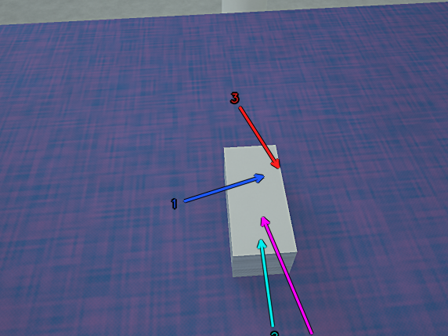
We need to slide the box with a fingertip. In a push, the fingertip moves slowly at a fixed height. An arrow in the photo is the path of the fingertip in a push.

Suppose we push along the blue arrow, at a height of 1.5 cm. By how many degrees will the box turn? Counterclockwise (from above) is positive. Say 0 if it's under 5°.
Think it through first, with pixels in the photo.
The push goes from (184, 201) to (262, 176).
In the photo, it goes mostly right.
The center of mass is at (255, 207).
The push's line passes above the center of mass.
Pushing right, above the center of mass, turns it clockwise.
Answer: -46
